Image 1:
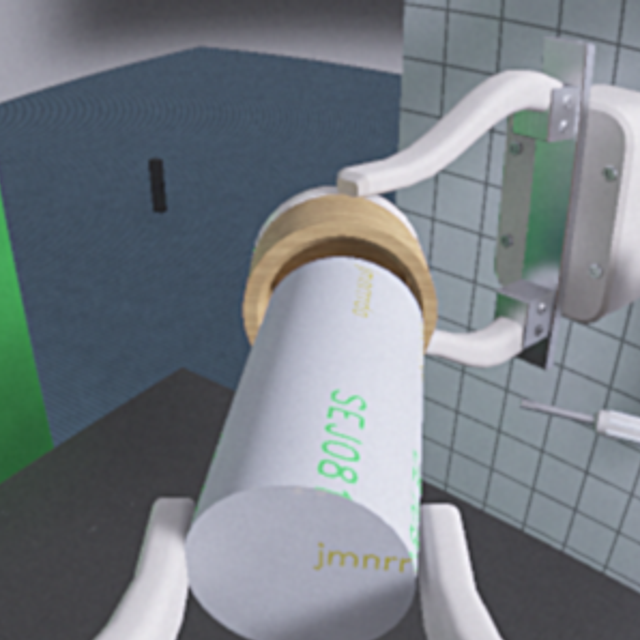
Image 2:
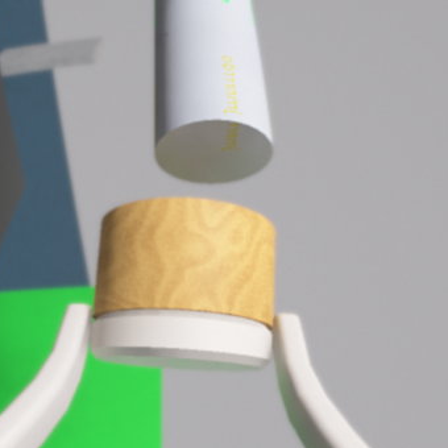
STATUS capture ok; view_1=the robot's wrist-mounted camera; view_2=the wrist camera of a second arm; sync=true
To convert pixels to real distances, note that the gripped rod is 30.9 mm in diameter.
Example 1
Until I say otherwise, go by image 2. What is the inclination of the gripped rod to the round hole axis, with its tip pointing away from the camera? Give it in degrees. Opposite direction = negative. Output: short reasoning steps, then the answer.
Tip at (213, 154)
50 mm back along its center line: (204, 27)
If it were straight, that would be at (217, 15)
The difference has a component of 11.2 px away from the camera
At about 2.07 px/mm, that's 11.2 / 2.07 = 5.4 mm
Its tail end leans asin(5.4 / 50) = 6° that way, so its tip points toward the camera
So: -6

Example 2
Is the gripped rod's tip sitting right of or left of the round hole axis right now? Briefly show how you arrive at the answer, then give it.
Tip at (213, 154), round hole at (187, 230)
Gap along the axis ≈ 21.7 mm
Pushed straight in, it lands at (210, 232)
Its miss has a component of 22.9 px right
Scale that way ≈ 4.06 px/mm
Offset = 22.9 / 4.06 = 5.6 mm
So: Right

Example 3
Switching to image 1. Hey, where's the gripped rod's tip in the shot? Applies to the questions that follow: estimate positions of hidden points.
(343, 330)

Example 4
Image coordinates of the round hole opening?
(340, 313)

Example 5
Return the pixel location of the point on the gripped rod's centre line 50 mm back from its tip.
(313, 492)

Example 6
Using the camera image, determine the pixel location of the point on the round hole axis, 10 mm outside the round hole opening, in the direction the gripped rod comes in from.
(342, 332)

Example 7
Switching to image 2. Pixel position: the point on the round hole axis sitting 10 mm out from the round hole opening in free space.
(189, 193)

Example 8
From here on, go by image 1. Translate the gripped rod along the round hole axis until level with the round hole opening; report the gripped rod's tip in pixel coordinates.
(340, 290)

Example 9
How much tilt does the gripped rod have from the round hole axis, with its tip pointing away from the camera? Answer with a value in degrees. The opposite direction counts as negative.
-4

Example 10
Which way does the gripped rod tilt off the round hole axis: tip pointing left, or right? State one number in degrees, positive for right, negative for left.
7

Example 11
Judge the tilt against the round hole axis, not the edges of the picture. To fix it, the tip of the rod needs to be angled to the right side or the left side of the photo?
It needs to be angled to the left side.
